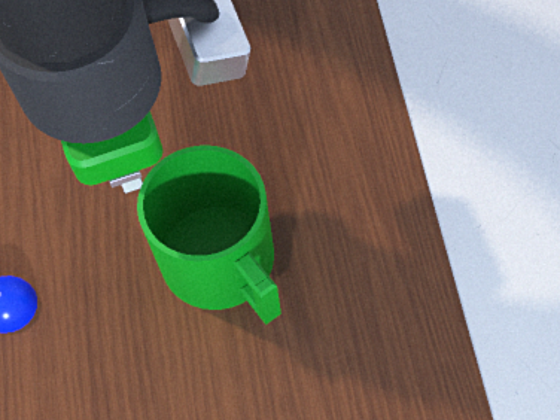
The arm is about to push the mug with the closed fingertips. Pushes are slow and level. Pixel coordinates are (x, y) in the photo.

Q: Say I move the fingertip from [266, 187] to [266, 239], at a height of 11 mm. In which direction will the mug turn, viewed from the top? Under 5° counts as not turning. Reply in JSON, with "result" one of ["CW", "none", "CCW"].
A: {"result": "CW"}
